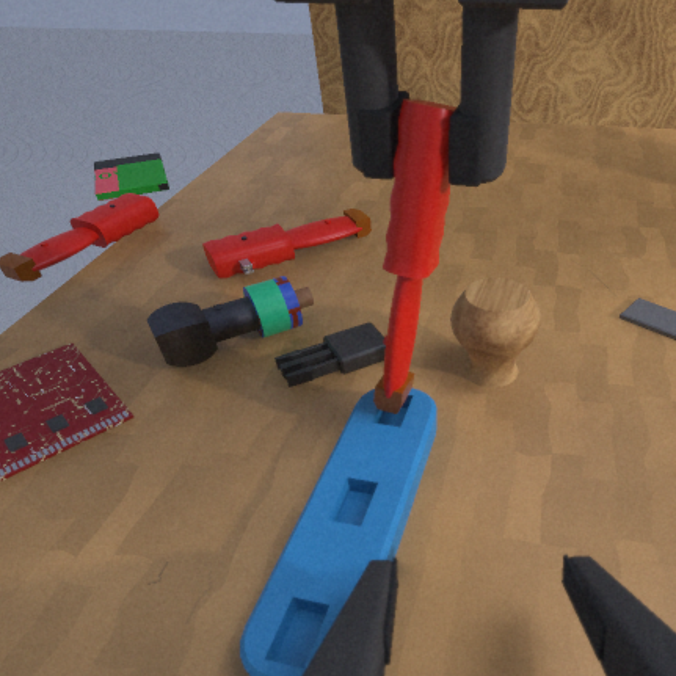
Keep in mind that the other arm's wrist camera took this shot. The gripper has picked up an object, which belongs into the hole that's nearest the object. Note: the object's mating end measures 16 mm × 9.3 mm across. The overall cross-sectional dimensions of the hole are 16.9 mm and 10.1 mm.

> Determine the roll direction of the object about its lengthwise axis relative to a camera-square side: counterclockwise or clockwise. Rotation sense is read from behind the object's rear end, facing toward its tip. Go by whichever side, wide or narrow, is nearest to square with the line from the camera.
Clockwise
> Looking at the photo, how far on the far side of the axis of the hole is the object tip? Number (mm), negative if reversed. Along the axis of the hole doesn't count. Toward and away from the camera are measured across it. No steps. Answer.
0.3
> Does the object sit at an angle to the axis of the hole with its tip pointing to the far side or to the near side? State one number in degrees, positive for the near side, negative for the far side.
10.0
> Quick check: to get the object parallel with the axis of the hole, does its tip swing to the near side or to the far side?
Far side
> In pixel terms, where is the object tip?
[392, 403]
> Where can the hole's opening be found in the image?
[393, 408]
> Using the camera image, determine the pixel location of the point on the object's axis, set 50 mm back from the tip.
[413, 255]
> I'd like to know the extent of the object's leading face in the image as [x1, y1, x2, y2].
[377, 393, 406, 414]
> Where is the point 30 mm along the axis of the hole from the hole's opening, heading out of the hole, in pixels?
[386, 335]
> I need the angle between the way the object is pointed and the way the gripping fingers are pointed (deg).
15.0 degrees
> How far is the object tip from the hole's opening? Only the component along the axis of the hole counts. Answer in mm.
2.1 mm
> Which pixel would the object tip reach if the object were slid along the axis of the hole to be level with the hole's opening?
[392, 408]
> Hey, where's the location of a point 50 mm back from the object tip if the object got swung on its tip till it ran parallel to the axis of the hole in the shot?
[380, 266]
